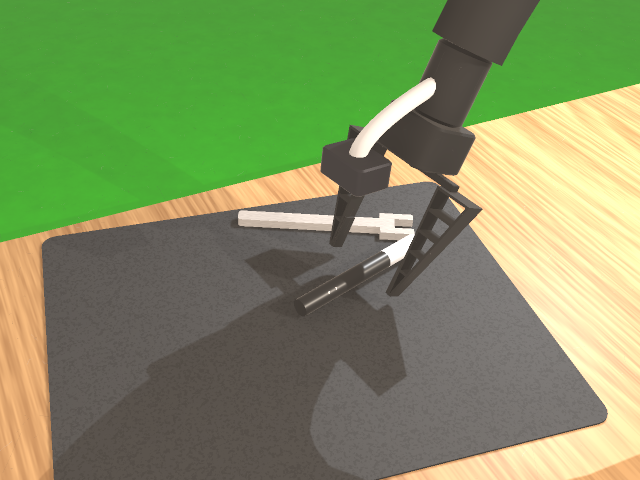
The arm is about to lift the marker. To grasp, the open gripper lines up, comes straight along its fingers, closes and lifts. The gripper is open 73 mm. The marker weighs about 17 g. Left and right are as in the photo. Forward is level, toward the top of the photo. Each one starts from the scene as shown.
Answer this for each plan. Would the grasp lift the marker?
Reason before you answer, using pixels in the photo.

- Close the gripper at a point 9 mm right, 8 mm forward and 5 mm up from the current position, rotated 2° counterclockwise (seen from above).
Open fingertips: [346, 238] and [400, 282]
Their height above the table: 15 mm
Way in: clear.
The fingers overlap it by 3 mm from their tips.
They meet a corner or a slope.
That's too steep for friction to hold.
Answer: No.

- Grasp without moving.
Open fingertips: [337, 247] and [389, 292]
Their height above the table: 11 mm
Way in: clear.
The fingers overlap it by 8 mm from their tips.
Width at the pads: 15 mm
Once gripped, the pads press on it about 10° from head-on.
Weight: about 17 g
Center of mass: [360, 272]
The pads can hold that.
Answer: Yes.

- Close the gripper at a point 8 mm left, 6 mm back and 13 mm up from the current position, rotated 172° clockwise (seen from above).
Open fingertips: [325, 241] and [386, 282]
Their height above the table: 24 mm
Way in: clear.
Between the pads: nothing. They close 6 mm short of it.
Answer: No.

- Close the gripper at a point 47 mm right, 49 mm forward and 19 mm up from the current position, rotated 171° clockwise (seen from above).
Open fingertips: [383, 203] and [445, 238]
Their height above the table: 29 mm
Way in: clear.
Between the pads: nothing. They close 26 mm to the side of it.
Answer: No.
